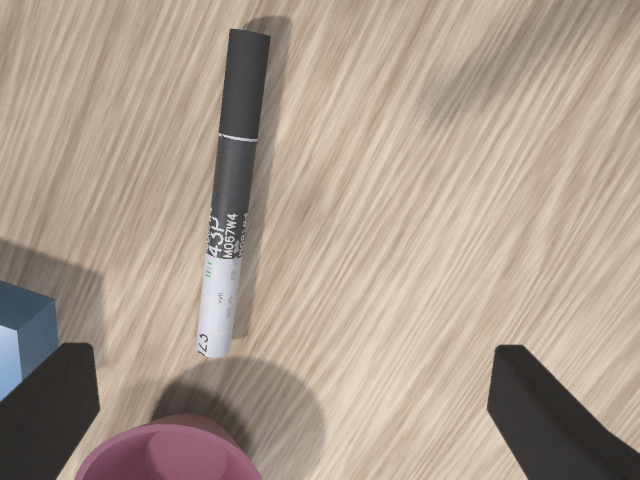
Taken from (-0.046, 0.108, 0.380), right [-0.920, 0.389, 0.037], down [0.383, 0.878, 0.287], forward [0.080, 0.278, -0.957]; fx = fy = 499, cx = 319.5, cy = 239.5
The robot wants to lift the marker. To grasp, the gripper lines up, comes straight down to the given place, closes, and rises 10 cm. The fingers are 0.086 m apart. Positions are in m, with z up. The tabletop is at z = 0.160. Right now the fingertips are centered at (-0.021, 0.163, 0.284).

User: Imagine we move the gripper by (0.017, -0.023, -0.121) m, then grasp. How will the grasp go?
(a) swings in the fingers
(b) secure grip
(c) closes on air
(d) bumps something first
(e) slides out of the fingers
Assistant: b

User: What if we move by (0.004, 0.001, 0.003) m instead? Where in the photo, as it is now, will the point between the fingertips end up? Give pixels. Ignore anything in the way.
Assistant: (283, 397)
